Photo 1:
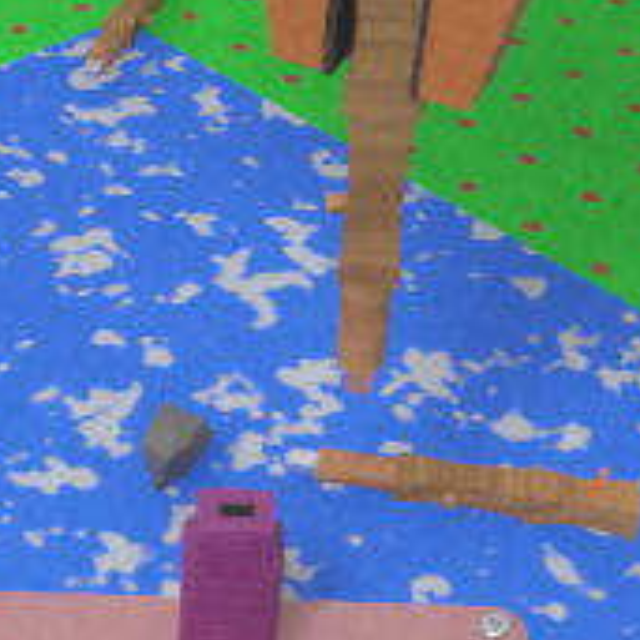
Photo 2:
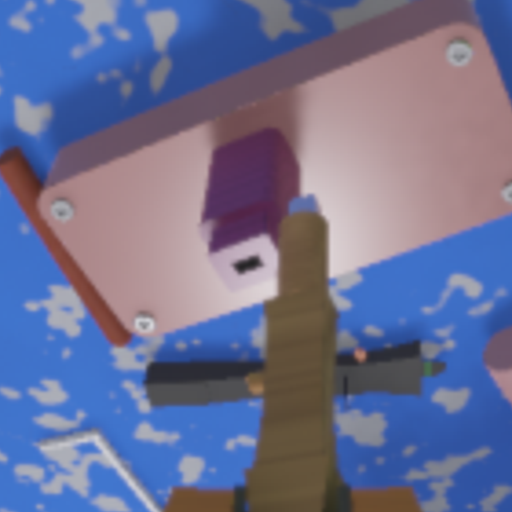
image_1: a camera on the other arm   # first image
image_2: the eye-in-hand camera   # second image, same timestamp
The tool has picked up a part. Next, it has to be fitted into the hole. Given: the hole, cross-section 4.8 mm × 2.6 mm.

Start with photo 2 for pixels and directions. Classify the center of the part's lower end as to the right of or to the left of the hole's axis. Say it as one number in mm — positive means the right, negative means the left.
+8
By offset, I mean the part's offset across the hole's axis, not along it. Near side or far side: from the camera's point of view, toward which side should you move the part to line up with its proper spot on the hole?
Far side
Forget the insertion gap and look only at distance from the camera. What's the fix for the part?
Move it away from the camera.
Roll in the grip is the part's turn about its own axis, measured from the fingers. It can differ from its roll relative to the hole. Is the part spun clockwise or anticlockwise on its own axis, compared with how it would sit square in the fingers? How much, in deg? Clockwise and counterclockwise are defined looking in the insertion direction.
Unclear from this view: probably between 8 degrees clockwise and 33 degrees anticlockwise. I'd look again from closer, or from another side.
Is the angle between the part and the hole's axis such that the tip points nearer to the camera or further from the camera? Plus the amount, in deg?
6 degrees nearer
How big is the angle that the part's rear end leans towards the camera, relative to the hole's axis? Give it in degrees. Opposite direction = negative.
-6
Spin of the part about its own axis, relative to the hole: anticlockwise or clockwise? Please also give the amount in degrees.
Can't tell exactly from this view: somewhere between 16 degrees clockwise and 24 degrees anticlockwise. A closer look or another angle would help.
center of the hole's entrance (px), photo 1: (236, 510)
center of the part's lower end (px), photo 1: (357, 390)
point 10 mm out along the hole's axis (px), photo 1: (240, 456)
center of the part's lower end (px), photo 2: (305, 199)
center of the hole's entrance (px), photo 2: (248, 264)
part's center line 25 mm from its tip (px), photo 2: (301, 331)
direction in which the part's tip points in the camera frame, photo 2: [0.03, -0.61, 0.79]
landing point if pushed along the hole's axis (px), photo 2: (305, 159)
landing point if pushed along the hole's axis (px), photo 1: (349, 445)
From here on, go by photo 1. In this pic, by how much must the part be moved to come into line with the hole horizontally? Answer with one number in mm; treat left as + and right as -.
+15 mm
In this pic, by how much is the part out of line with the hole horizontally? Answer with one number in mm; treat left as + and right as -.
-15 mm
